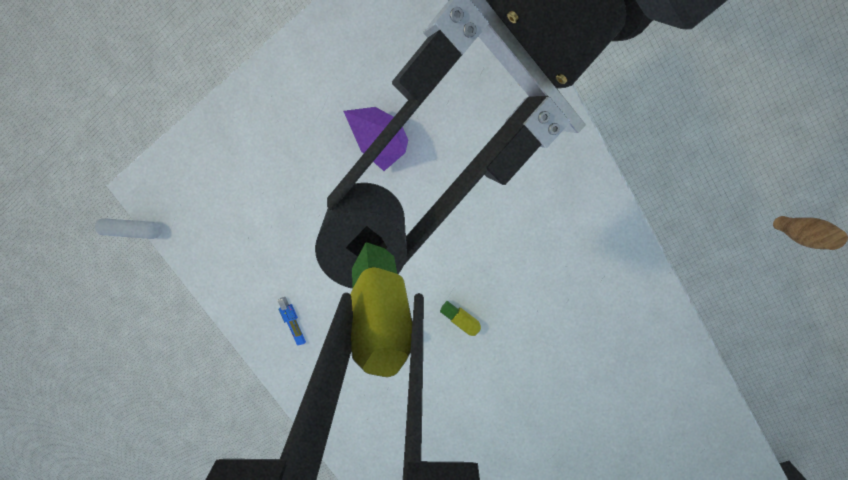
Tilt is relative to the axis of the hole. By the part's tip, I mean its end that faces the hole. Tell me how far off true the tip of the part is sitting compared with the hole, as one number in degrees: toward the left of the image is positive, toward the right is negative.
6.6°
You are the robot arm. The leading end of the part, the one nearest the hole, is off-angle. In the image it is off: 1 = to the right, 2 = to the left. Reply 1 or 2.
2
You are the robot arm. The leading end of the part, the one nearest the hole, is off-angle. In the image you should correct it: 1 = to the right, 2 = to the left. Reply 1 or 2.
1
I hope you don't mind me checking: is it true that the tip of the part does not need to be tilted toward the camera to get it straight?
Yes
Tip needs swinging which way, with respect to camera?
Away from the camera.
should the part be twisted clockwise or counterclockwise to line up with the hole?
clockwise
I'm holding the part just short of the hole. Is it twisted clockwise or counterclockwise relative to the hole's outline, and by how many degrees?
Counterclockwise, 15.6 degrees.
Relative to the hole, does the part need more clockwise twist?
Yes.
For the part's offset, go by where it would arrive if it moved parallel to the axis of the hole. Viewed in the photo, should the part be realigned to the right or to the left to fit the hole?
Left
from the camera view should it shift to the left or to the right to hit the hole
to the left
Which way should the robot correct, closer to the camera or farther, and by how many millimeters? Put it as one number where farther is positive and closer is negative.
+2.7 mm
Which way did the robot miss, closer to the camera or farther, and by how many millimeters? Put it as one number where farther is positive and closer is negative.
-2.7 mm
